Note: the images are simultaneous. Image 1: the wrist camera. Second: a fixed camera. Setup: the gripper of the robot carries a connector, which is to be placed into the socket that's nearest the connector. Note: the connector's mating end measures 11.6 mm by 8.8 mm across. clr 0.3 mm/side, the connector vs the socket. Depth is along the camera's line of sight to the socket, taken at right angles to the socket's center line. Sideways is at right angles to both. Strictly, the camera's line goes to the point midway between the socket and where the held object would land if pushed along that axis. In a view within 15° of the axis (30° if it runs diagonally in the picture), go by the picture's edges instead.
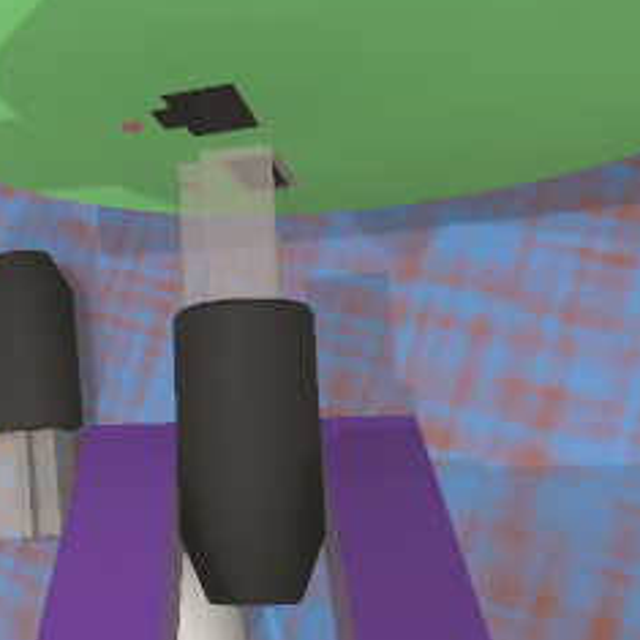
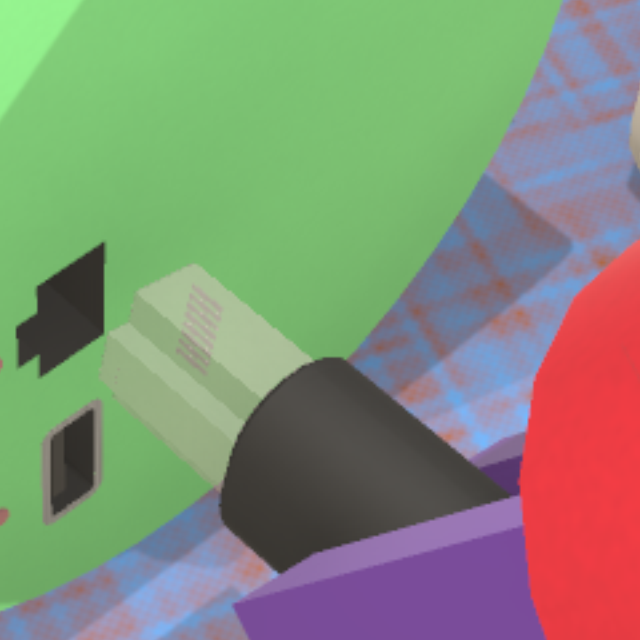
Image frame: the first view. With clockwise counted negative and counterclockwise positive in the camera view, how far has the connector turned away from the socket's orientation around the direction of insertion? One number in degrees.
-13°
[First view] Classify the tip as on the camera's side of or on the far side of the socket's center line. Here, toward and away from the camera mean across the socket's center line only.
camera's side
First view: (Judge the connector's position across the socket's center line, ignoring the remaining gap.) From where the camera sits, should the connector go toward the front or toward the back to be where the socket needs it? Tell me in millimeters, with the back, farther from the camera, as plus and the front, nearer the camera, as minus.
+2 mm
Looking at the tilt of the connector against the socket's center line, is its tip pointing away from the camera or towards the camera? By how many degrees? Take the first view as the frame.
1° away
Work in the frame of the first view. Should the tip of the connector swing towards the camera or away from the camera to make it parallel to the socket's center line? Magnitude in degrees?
1° towards
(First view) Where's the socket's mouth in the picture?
x=212, y=111
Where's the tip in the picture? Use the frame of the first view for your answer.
x=236, y=166
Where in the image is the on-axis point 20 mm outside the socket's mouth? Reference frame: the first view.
x=220, y=304
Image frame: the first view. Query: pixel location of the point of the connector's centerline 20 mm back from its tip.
x=244, y=367
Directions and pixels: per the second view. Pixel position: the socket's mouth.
x=71, y=311
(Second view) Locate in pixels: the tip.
x=151, y=329
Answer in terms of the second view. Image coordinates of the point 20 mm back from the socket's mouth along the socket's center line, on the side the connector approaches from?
x=238, y=461
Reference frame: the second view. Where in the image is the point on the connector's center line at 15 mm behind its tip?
x=281, y=440
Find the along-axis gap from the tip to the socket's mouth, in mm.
7
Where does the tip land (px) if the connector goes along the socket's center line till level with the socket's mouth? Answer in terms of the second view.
x=95, y=279
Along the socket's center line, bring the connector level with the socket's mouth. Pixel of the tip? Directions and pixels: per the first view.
x=233, y=100
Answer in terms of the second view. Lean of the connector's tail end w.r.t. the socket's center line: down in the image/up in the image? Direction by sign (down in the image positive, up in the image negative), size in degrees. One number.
-1
